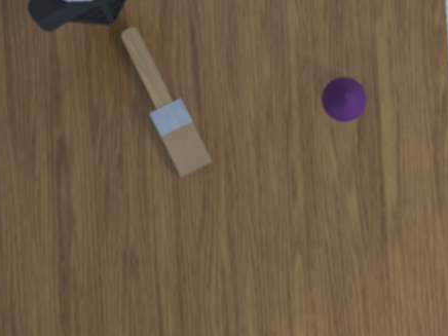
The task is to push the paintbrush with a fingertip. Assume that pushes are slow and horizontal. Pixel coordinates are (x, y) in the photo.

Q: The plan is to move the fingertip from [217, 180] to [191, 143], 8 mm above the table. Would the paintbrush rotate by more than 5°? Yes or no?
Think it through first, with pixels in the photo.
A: In the photo, it goes mostly up.
The center of mass is at [166, 108].
The push's line passes through the center of mass.
Pushing up, through the center of mass, slides it with almost no turn.
Answer: No
